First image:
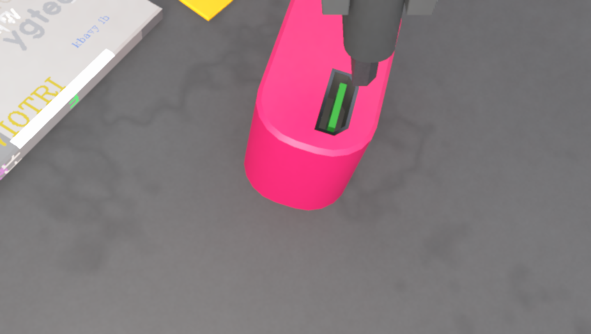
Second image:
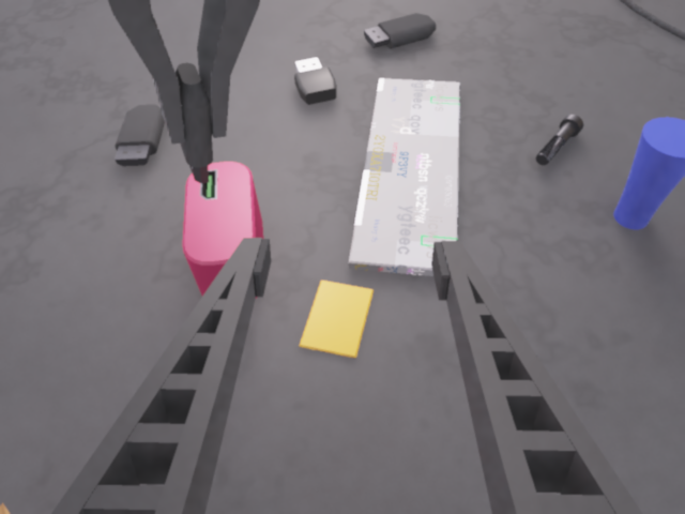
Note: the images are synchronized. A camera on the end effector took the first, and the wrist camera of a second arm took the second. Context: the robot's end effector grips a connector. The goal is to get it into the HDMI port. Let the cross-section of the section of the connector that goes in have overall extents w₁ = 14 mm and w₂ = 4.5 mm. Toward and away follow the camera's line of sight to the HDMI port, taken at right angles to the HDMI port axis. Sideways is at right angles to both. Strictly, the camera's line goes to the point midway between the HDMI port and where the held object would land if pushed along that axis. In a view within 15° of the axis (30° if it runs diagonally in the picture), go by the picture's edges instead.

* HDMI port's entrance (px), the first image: (338, 102)
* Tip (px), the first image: (362, 57)
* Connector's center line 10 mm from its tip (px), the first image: (367, 19)
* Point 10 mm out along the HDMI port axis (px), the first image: (350, 72)
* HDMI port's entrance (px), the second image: (208, 184)
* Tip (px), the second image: (197, 170)
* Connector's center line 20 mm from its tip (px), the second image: (193, 123)
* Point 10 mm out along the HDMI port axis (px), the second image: (202, 164)
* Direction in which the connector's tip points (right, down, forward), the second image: [-0.13, 0.64, 0.76]
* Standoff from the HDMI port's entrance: 10.7 mm
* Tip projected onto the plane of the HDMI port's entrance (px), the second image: (205, 192)
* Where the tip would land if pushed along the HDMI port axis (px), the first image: (348, 90)
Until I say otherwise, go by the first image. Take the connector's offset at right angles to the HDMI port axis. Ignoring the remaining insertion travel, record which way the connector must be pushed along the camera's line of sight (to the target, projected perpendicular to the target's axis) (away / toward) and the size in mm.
Toward, 3.9 mm
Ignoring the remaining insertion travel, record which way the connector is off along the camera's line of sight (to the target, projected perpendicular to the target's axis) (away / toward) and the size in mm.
Away, 3.9 mm
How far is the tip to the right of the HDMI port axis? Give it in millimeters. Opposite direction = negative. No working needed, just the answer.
+0.9
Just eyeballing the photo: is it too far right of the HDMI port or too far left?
It's too far right.
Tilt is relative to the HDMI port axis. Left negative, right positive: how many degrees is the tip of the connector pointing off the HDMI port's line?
10°
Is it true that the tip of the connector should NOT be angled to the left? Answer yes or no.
no
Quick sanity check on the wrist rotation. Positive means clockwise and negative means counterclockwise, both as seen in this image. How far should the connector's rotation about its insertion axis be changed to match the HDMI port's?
15°
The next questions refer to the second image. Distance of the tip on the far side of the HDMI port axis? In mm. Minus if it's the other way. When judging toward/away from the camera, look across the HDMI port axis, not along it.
-3.4
